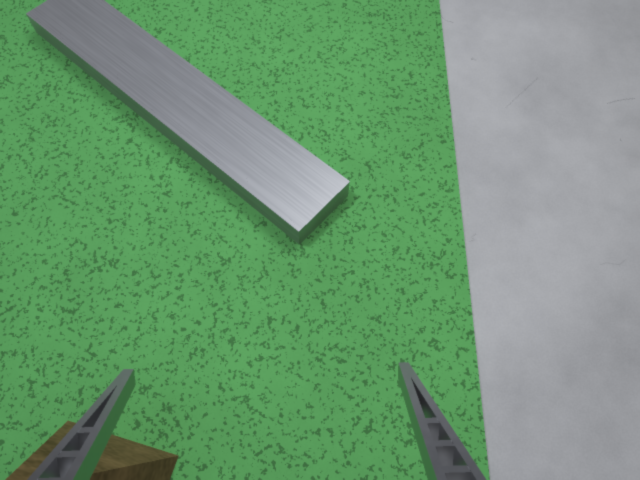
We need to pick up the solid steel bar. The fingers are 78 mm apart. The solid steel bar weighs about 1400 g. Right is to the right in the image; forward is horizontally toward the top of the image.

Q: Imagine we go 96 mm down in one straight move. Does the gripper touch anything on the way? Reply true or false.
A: false
